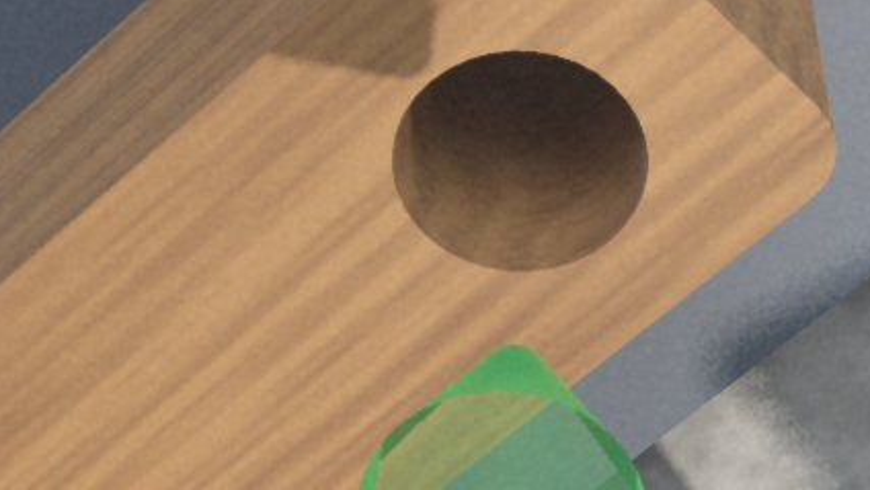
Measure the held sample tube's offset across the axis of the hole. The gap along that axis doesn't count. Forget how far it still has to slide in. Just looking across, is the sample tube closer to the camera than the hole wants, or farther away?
farther away
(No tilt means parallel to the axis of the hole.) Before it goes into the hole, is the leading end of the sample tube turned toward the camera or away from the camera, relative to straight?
away
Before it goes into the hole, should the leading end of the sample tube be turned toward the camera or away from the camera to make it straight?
toward
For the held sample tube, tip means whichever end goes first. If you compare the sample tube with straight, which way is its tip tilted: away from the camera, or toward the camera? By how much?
Away from the camera, 3.0 degrees
